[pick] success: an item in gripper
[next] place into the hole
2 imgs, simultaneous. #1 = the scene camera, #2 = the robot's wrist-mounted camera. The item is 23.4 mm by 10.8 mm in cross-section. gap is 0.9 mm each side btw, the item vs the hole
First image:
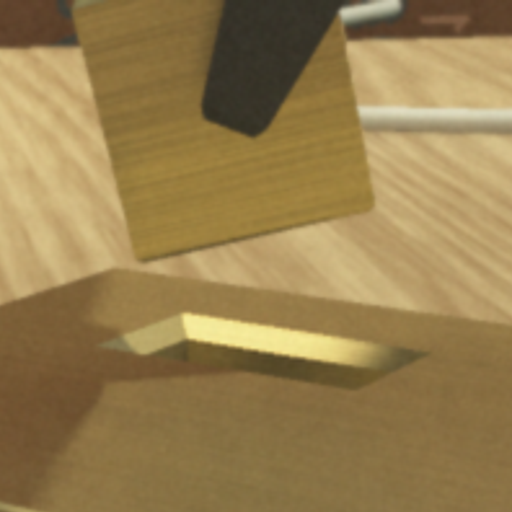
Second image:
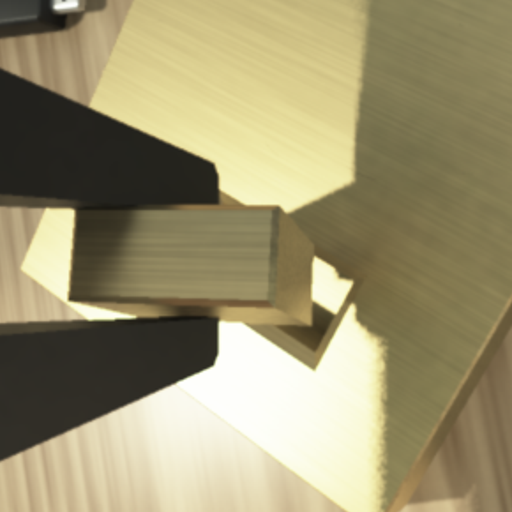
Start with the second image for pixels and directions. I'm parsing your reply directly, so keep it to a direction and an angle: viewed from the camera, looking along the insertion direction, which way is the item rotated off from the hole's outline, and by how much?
counterclockwise 29°
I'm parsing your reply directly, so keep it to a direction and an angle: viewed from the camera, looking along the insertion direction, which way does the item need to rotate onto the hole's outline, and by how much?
clockwise 29°
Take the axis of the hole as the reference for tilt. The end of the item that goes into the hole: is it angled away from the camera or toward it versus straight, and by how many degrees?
Away from the camera, 15°
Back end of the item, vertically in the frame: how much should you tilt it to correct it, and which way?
8°, down
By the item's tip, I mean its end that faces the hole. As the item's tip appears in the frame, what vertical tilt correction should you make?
Tip tilted up
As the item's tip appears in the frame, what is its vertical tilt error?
Tip tilted down
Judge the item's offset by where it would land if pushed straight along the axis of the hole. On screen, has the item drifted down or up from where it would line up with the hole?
Down
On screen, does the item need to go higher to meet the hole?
Yes
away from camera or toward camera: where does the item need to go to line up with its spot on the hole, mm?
away from camera, 1 mm
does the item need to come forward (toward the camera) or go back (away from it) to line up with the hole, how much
back, 1 mm
